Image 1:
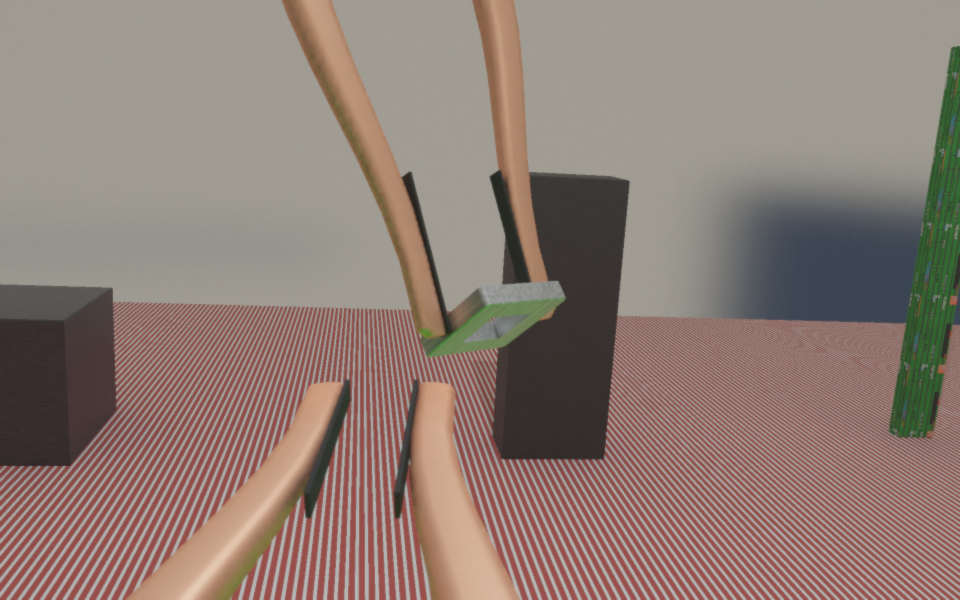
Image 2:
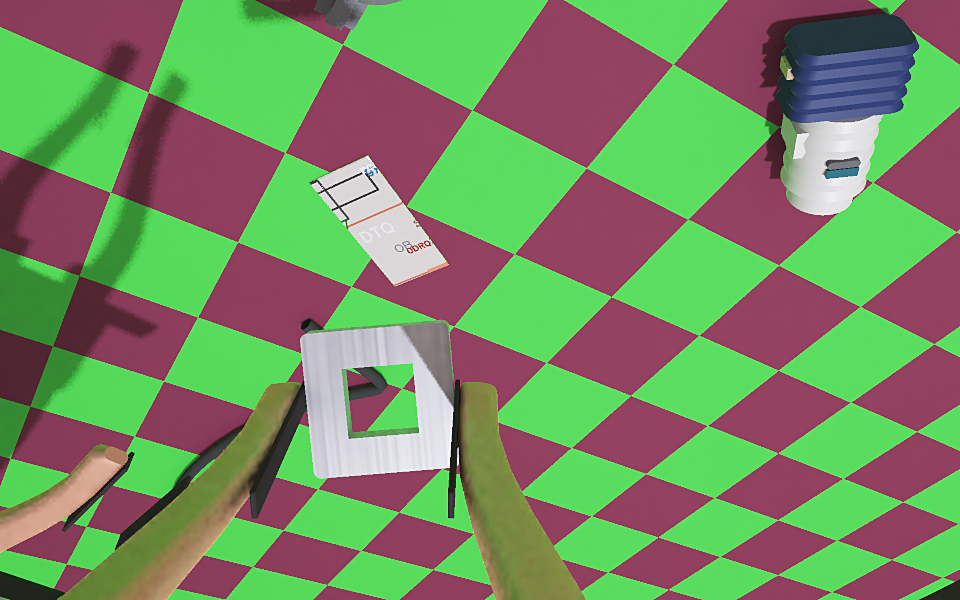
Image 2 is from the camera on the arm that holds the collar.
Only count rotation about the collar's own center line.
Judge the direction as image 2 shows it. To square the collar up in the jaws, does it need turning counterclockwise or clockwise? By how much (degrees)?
Clockwise, 4.8°
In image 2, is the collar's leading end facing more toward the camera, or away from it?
Away
